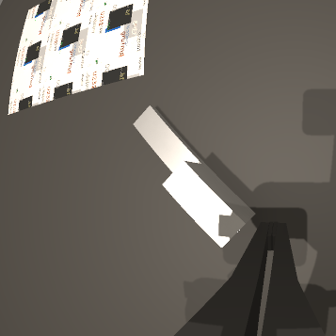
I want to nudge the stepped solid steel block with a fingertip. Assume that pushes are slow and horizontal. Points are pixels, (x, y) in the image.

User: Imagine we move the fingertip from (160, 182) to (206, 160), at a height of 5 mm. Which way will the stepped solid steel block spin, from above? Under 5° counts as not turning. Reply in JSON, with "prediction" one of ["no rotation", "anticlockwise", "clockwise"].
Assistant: {"prediction": "clockwise"}
